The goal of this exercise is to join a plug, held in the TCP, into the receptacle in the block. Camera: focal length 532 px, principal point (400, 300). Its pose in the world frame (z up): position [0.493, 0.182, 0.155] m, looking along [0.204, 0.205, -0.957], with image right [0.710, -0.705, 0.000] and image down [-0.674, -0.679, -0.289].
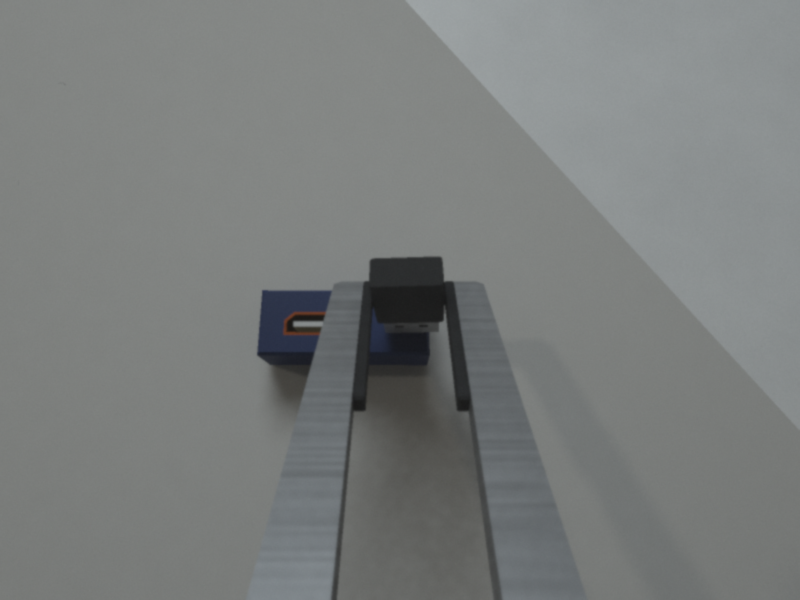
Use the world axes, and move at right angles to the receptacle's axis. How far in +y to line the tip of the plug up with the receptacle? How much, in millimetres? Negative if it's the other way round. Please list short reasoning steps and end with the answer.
Move right ≈ -26.5 mm, along [0.71, -0.70, 0.00]
Move down in the image ≈ -1.0 mm, along [-0.70, -0.71, 0.00]
y: -26.5 × -0.7 + -1.0 × -0.71 = 19.3 mm
Answer: 19.3

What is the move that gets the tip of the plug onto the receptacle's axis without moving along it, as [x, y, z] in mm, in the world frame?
[-18.1, 19.4, 0.0]

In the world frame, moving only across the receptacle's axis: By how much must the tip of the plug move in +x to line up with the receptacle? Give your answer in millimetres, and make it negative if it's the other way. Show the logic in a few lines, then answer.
Move right ≈ -26.5 mm, along [0.71, -0.70, 0.00]
Move down in the image ≈ -1.0 mm, along [-0.70, -0.71, 0.00]
x: -26.5 × 0.71 + -1.0 × -0.7 = -18.1 mm
Answer: -18.1

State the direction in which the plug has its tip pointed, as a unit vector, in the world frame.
[-0.08, -0.17, -0.98]

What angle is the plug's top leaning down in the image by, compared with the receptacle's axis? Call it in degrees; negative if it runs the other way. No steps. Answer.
-10

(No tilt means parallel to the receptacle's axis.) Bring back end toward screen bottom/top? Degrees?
Toward screen bottom, 10°

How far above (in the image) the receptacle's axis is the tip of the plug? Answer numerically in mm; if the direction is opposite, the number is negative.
-1.0

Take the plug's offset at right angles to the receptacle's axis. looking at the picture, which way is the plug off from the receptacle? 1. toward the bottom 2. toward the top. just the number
1

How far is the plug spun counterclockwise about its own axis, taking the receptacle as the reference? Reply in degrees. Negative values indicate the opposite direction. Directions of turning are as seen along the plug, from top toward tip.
0

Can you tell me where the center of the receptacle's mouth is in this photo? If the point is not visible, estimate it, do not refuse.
(313, 323)

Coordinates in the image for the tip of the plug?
(412, 325)

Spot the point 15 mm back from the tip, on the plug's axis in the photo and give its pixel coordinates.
(409, 299)

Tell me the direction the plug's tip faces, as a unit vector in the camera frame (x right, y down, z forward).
[0.07, 0.45, 0.89]

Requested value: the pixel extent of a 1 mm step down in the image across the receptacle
3.6

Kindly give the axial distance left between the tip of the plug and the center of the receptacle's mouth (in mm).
2.0

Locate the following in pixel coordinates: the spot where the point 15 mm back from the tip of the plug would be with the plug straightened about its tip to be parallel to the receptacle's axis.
(413, 309)

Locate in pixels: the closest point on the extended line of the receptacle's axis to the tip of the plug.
(312, 321)

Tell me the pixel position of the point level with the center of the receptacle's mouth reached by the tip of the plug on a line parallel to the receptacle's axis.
(412, 326)
